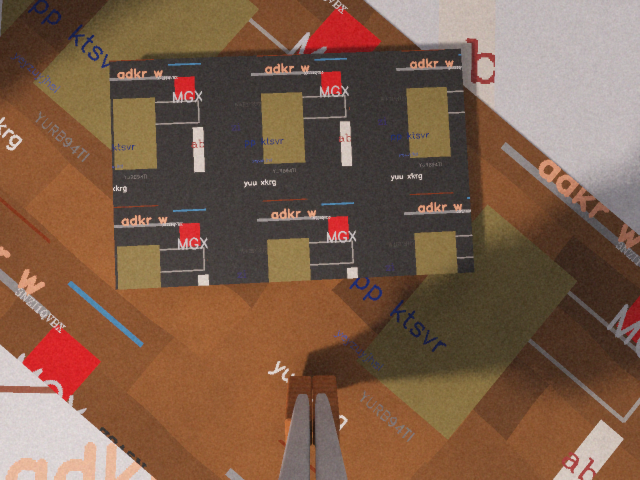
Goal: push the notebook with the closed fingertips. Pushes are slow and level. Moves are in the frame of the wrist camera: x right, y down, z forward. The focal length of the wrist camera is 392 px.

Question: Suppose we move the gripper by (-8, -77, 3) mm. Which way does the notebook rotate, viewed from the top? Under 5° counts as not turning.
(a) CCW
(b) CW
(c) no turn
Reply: c
